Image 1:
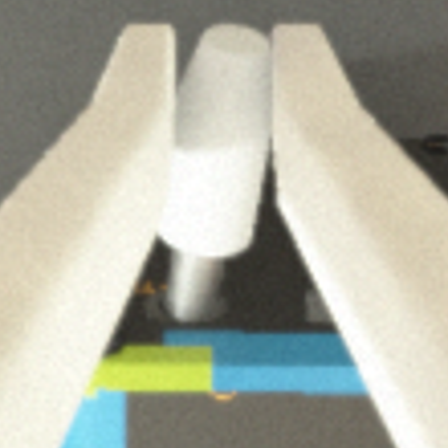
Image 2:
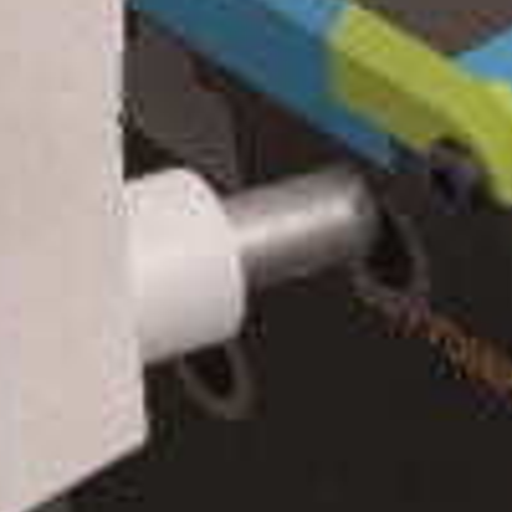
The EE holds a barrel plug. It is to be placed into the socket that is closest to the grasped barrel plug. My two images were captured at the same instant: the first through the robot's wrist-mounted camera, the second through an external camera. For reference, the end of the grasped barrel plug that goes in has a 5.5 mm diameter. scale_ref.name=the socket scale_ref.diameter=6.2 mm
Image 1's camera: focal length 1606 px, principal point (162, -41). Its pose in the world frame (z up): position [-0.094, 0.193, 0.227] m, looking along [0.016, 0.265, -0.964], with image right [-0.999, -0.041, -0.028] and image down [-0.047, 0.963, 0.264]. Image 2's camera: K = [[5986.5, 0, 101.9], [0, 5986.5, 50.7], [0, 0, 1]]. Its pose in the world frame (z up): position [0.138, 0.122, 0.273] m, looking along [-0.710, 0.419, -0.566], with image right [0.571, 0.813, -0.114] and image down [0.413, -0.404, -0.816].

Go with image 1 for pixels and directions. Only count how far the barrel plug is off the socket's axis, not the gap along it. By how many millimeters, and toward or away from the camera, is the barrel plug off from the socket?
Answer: 3 mm toward the camera.
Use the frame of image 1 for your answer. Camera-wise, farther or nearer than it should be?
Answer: Nearer
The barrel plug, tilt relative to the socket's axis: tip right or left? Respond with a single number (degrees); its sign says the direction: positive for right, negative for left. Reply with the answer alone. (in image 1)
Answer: -8
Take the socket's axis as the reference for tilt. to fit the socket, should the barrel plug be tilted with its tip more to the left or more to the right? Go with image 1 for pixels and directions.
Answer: right
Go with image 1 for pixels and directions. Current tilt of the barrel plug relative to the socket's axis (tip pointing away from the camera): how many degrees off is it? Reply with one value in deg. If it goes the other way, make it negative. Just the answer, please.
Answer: 9
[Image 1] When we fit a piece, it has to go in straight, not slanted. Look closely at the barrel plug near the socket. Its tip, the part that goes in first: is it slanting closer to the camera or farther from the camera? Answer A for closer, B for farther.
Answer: B
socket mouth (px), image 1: (185, 305)
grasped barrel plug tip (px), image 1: (189, 312)
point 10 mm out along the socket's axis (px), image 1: (185, 222)
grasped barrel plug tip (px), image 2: (363, 206)
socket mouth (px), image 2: (379, 243)
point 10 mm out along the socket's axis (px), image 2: (246, 319)
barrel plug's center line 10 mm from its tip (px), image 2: (214, 250)
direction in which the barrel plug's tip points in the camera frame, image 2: [0.87, -0.24, 0.42]
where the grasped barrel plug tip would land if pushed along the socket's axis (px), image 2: (370, 202)
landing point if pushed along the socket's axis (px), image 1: (189, 317)
